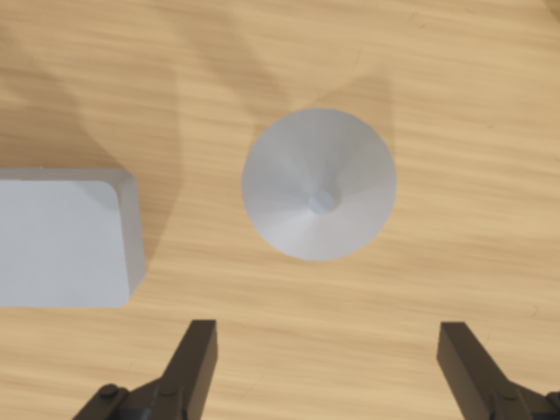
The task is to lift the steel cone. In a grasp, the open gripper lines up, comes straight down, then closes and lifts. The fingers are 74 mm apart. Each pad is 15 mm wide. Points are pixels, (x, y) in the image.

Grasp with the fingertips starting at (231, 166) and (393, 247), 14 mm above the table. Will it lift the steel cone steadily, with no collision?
No.
